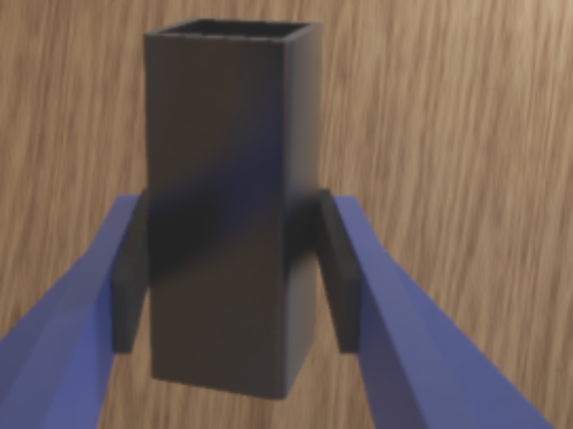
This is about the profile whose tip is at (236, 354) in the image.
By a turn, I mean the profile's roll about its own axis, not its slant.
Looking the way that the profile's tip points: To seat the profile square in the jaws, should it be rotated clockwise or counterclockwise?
Counterclockwise
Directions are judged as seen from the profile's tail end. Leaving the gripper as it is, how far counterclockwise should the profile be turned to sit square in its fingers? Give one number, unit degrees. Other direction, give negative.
18
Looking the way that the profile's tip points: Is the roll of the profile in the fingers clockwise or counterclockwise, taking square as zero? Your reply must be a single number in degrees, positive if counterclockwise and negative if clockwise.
-18
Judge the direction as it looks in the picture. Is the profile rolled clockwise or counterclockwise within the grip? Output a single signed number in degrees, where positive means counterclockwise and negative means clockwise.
-18
